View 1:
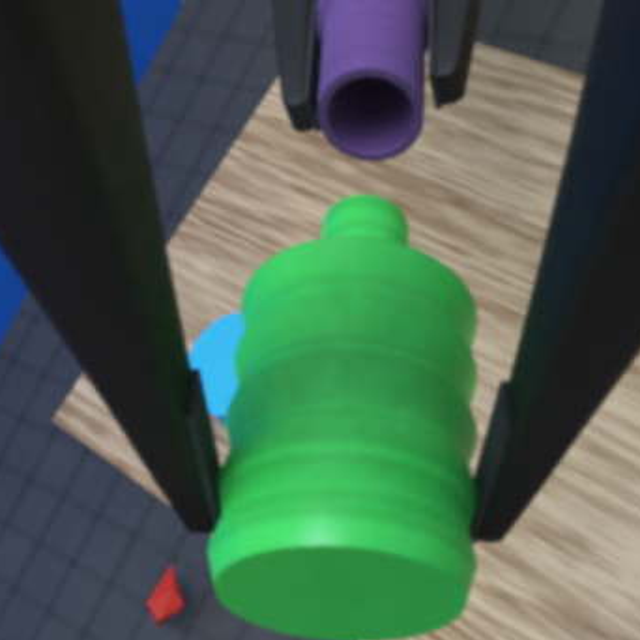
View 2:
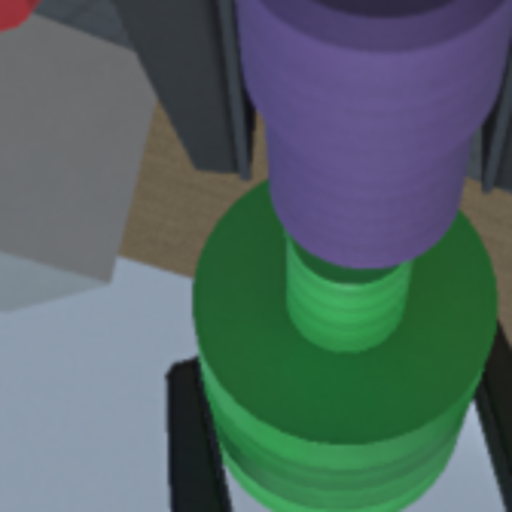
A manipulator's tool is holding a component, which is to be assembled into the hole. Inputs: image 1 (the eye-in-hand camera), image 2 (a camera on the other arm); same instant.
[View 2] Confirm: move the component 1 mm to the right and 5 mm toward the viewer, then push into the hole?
Yes. It's already straight, so go ahead.
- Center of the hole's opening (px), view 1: (370, 117)
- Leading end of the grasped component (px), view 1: (366, 226)
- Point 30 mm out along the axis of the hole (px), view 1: (365, 244)
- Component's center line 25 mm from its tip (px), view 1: (358, 342)
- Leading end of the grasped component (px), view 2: (352, 226)
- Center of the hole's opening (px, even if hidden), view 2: (366, 179)
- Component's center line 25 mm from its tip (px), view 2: (345, 307)
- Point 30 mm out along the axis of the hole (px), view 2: (360, 292)
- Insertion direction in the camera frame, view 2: [0.05, -0.43, -0.90]
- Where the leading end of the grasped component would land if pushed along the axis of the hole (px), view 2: (355, 138)
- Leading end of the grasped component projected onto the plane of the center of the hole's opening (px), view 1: (369, 139)
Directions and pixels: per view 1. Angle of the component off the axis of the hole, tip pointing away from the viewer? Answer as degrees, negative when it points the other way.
-0.3
